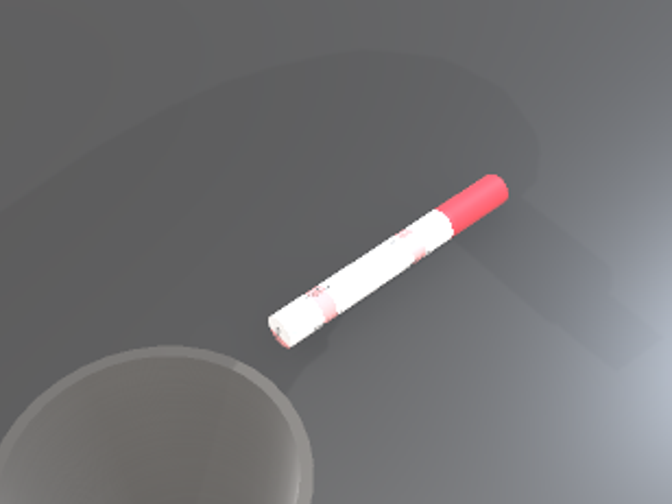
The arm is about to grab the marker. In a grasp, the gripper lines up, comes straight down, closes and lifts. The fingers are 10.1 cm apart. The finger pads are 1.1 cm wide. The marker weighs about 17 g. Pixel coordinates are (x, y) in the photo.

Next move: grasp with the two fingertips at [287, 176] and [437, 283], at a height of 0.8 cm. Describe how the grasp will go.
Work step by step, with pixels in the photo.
Way in: clear.
The fingers overlap it by 0.8 cm from their tips.
Width at the pads: 1.5 cm
Once gripped, the pads press on it about 5° from head-on.
Weight: about 17 g
Center of mass: [396, 254], 0.0 cm horizontally from the middle of where it's gripped
The pads can hold that.
Answer: It's held firmly, and lifts cleanly.
